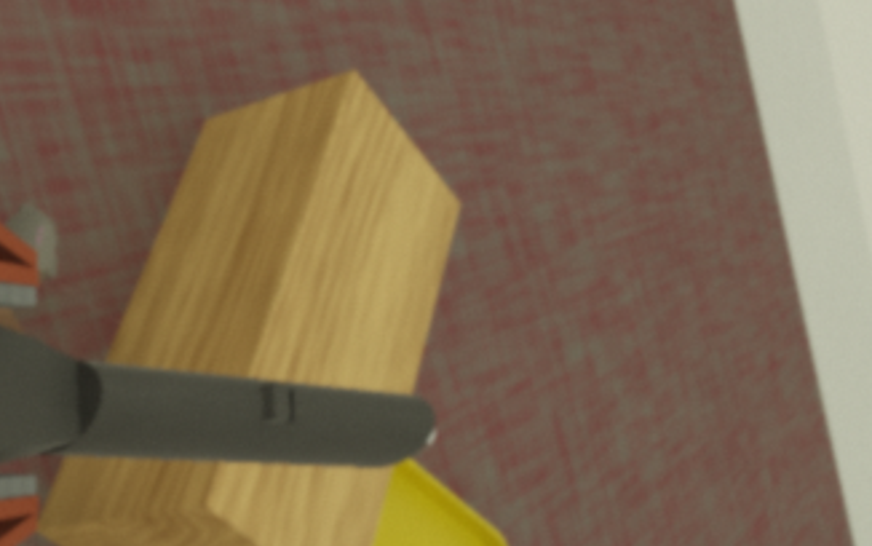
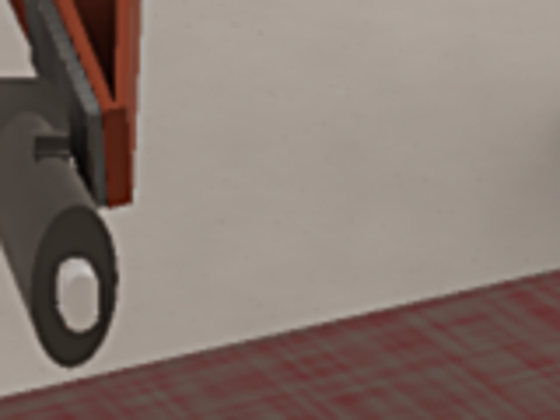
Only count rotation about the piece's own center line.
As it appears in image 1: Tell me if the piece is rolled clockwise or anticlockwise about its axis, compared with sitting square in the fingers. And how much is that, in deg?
13° anticlockwise
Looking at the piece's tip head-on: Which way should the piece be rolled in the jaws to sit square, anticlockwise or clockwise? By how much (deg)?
13° anticlockwise
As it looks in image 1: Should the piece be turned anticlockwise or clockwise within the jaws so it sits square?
clockwise
